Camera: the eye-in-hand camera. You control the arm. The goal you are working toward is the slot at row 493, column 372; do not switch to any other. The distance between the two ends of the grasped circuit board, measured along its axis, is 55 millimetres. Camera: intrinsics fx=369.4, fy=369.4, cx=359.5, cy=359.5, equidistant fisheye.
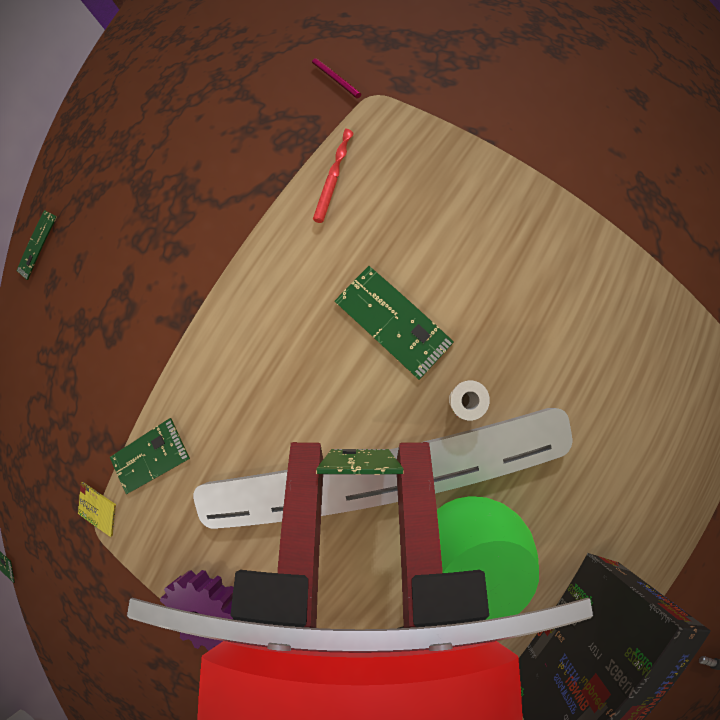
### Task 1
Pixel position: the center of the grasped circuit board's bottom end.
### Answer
[360, 450]

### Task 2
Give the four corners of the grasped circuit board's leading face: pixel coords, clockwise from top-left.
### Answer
[331, 448], [388, 448], [388, 452], [331, 452]

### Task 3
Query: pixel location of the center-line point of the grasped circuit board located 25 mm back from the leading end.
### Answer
[360, 458]

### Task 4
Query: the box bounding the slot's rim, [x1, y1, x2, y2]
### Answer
[345, 485, 400, 500]

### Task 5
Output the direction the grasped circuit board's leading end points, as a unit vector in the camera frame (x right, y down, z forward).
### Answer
[0.00, 0.14, 0.99]

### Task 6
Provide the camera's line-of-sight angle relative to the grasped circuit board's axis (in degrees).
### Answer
6 degrees

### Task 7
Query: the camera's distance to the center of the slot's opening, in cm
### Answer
17.0 cm

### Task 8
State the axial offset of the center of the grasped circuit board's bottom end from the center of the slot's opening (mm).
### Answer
9 mm

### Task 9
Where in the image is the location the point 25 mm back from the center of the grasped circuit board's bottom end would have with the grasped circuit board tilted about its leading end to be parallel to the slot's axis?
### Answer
[353, 461]

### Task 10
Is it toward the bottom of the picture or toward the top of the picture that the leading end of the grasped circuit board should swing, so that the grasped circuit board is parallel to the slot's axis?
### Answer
Up

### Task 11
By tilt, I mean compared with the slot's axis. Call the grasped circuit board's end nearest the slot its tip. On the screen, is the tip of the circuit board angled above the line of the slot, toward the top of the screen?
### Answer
No

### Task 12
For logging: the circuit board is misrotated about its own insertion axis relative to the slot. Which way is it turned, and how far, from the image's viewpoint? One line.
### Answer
clockwise 13 degrees

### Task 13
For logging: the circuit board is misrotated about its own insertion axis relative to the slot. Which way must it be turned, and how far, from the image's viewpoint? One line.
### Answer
counterclockwise 13 degrees

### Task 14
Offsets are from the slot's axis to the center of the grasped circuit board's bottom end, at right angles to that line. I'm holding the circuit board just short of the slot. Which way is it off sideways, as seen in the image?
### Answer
Left.

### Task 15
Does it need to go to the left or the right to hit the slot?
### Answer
right

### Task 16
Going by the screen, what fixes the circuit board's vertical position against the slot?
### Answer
Bring it lower

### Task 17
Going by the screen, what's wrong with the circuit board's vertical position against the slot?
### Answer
It's high

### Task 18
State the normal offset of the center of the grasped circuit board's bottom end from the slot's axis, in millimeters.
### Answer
22 mm
